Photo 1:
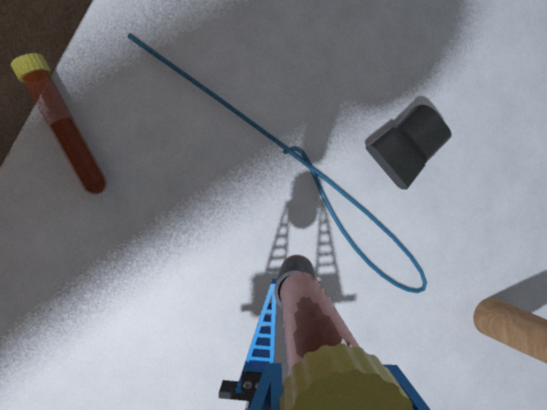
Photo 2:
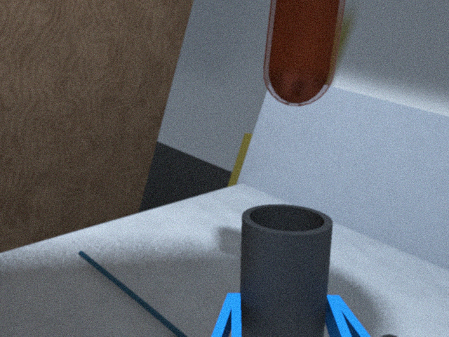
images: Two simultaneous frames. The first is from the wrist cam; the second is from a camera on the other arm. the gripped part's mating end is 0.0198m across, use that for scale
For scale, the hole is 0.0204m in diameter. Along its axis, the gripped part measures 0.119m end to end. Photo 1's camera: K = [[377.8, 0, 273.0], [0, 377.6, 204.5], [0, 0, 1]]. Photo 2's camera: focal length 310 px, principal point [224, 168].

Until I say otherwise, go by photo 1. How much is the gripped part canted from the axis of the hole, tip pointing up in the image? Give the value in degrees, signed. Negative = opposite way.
-1
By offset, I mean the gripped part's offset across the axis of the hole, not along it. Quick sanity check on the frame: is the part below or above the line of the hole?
Above
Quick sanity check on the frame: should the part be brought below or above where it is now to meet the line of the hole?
Below
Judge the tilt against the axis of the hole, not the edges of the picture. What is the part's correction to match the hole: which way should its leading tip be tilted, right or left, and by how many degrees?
Right, 5 degrees
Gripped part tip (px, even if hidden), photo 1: [299, 289]
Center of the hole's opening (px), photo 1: [295, 292]
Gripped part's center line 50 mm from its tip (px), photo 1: [310, 320]
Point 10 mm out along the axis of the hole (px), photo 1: [295, 296]
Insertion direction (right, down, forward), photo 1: [0.08, -0.02, 1.00]
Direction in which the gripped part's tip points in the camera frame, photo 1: [-0.01, 0.00, 1.00]
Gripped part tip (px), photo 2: [293, 105]
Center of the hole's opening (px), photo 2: [286, 217]
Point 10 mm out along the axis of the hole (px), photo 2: [287, 182]
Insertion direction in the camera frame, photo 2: [-0.01, 0.98, 0.19]
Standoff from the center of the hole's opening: 30.5 mm
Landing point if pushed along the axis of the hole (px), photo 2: [288, 207]
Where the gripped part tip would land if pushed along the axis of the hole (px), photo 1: [300, 276]
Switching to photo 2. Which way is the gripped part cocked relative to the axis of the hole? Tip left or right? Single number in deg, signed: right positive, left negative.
-4
